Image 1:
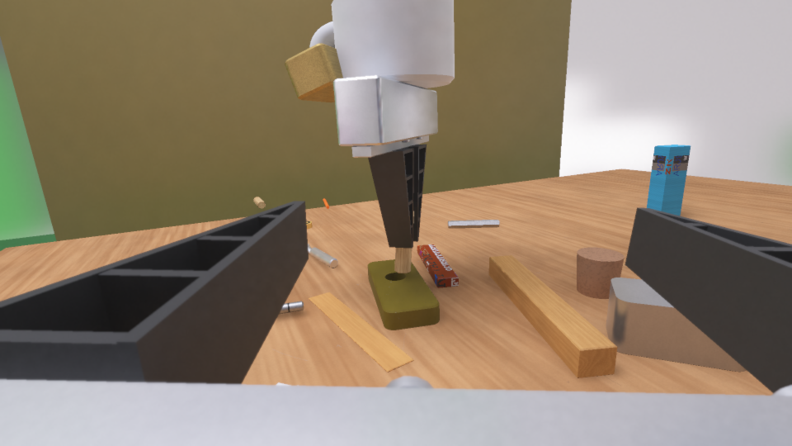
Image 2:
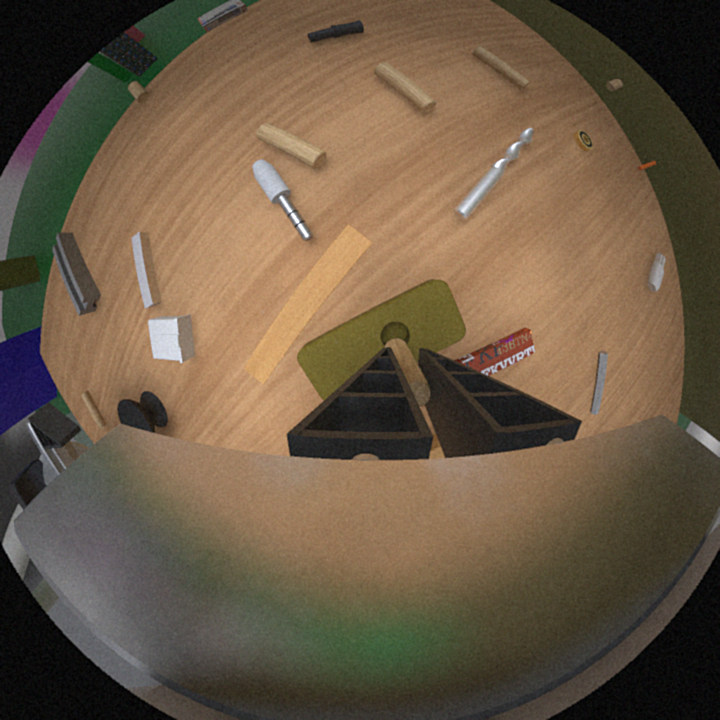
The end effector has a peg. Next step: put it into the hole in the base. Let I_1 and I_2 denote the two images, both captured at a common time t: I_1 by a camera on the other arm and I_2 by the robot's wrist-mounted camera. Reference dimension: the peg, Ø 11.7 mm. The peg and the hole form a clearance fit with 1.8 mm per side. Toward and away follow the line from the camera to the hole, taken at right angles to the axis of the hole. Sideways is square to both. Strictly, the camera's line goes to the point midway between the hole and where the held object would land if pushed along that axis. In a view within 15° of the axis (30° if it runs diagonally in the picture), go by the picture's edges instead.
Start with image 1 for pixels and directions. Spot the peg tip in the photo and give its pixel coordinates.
(402, 270)
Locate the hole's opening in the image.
(395, 276)
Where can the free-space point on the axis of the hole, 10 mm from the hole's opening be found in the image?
(394, 263)
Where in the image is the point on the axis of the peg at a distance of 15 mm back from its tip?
(403, 251)
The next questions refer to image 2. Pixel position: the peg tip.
(395, 349)
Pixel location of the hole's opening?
(395, 335)
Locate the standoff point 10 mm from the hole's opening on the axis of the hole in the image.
(397, 340)
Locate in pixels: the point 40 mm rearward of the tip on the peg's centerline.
(412, 389)
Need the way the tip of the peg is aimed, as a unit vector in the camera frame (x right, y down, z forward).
[-0.03, -0.39, 0.92]
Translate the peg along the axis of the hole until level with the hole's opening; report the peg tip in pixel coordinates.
(394, 346)
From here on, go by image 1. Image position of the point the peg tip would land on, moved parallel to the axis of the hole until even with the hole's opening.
(402, 277)
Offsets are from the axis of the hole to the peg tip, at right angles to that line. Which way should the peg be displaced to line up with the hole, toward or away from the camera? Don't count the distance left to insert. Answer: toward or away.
away
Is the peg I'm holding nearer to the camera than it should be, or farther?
It's nearer than it should be.
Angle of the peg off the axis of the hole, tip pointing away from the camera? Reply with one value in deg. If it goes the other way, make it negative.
-1
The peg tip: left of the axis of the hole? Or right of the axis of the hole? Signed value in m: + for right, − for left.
0.0054
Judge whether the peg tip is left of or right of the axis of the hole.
right
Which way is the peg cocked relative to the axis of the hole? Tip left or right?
left
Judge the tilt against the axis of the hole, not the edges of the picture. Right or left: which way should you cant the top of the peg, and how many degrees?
Left, 5 degrees
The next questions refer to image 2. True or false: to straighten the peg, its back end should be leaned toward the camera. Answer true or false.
true
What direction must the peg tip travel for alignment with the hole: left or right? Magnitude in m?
right, 0.0027 m
